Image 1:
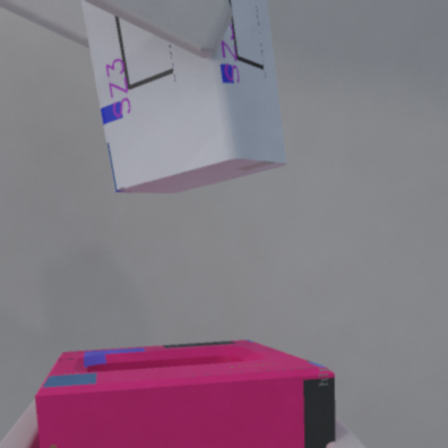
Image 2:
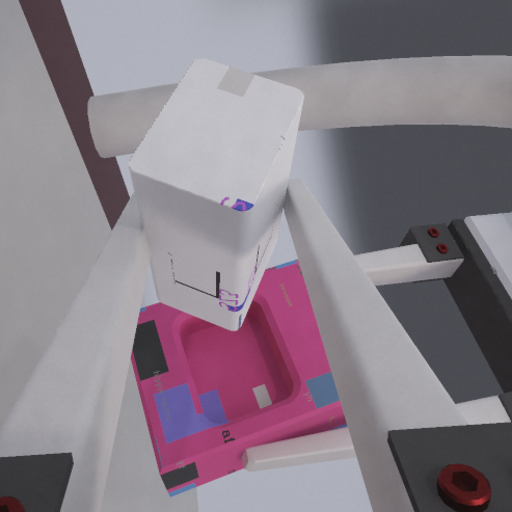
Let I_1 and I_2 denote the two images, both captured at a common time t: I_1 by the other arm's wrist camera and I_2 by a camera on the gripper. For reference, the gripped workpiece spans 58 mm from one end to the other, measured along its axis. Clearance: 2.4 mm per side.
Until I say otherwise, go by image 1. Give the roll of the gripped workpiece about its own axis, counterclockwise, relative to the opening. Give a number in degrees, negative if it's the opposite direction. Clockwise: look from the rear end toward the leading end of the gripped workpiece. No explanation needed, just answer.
-42
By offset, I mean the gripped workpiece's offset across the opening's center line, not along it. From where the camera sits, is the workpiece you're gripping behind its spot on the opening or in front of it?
Behind
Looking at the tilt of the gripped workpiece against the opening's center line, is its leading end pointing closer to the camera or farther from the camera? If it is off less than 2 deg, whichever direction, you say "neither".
neither
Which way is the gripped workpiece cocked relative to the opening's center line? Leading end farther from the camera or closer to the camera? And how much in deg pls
1 deg farther
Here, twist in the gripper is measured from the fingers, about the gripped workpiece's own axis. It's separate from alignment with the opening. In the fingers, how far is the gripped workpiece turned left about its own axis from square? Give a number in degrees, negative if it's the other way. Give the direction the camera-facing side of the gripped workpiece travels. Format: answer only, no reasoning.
+25
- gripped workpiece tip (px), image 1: (201, 178)
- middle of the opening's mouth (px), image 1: (166, 357)
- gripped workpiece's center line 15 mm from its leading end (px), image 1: (189, 101)
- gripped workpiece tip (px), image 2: (219, 266)
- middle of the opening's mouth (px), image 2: (234, 354)
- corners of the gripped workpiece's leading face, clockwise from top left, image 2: (202, 207), (279, 236), (238, 333), (153, 300)
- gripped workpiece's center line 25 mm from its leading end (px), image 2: (219, 219)
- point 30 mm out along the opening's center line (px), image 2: (233, 308)
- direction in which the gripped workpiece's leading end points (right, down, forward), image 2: [-0.05, 0.54, 0.84]
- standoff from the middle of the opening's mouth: 36.8 mm
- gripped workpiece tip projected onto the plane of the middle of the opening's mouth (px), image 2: (222, 328)
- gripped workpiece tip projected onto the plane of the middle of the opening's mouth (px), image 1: (209, 354)
